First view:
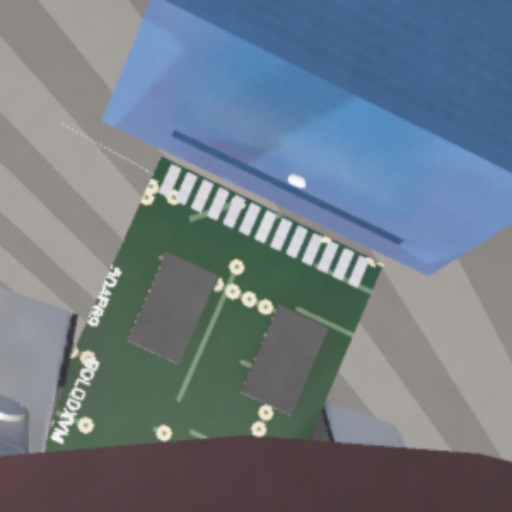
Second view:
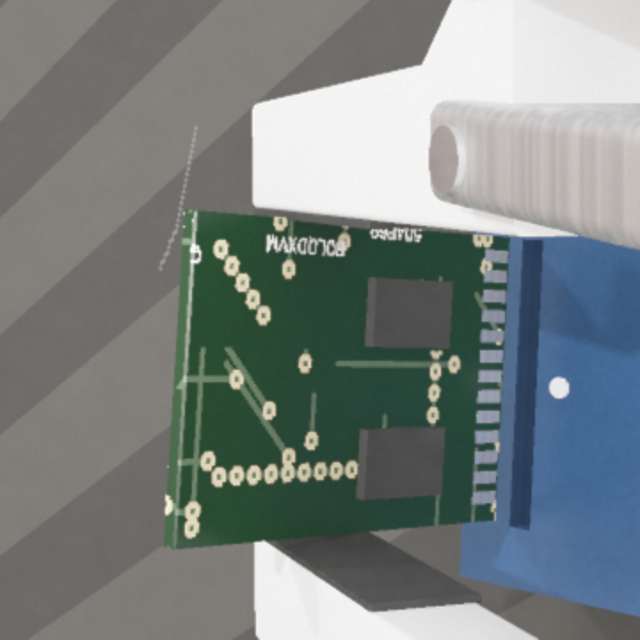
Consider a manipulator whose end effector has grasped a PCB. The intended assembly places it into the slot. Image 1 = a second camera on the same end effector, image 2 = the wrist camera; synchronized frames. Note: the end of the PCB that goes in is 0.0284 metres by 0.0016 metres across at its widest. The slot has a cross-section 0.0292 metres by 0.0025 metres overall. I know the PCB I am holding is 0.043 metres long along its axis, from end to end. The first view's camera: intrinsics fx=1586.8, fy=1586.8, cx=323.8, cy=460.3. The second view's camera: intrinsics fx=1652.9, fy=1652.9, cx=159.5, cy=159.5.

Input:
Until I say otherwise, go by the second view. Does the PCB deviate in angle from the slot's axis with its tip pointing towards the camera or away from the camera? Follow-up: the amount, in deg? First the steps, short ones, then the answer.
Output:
Tip at (497, 377)
30 mm back along its center line: (287, 377)
If it were straight, that would be at (300, 382)
The difference has a component of 12.8 px away from the camera
At about 8.42 px/mm, that's 12.8 / 8.42 = 1.5 mm
Its rear end leans asin(1.5 / 30) = 3° that way, so its tip points towards the camera
So: 3° towards
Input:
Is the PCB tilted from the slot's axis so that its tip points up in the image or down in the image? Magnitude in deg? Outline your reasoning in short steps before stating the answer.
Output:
Tip at (497, 377)
30 mm back along its center line: (287, 377)
If it were straight, that would be at (300, 382)
The difference has a component of 5.2 px up in the image
At about 11.34 px/mm, that's 5.2 / 11.34 = 0.5 mm
Its rear end leans asin(0.5 / 30) = 1° that way, so its tip points down in the image
So: 1° down
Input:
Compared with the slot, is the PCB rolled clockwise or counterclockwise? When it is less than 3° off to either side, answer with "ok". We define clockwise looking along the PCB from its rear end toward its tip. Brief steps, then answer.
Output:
Across its tip, its midline runs from (490, 519) to (504, 237)
Matched to the slot, that would run from (490, 519) to (504, 237)
So it's rolled about 0°
So: ok
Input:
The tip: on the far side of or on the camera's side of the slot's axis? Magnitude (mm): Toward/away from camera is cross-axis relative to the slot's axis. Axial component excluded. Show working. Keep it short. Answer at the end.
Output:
The second view: tip at (497, 377), slot at (526, 383)
The first view: tip at (273, 211), slot at (289, 188)
Let g be the gap along the axis, d the offset away from the second view's camera, and s the offset downward in the second view
s ≈ -0.7 mm
In the second view it looks 2.8 mm out along the axis: 0.56 g + 0.83 d = 2.8
In the first view it looks 3.2 mm out along the axis: 0.94 g + 0.33 d = 3.2
Solving: g = 2.9 mm, d = 1.4 mm
So: 1.4 mm to the far side
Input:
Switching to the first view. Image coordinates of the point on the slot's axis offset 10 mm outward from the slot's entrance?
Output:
(256, 266)
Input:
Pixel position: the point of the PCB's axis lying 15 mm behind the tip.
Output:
(221, 329)
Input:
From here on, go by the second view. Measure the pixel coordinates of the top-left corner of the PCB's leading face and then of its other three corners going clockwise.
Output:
(498, 237), (511, 237), (496, 520), (483, 517)
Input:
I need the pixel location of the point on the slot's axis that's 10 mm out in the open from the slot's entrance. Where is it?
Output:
(467, 385)
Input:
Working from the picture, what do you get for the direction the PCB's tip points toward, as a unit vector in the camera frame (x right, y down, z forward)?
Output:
[0.76, 0.08, 0.65]
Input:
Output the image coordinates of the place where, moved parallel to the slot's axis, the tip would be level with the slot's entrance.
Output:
(513, 377)
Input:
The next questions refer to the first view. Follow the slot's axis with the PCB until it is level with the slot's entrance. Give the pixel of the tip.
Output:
(282, 190)
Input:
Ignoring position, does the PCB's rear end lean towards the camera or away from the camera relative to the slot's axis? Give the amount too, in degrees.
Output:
3° away
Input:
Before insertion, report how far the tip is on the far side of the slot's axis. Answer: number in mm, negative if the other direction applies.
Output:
1.5
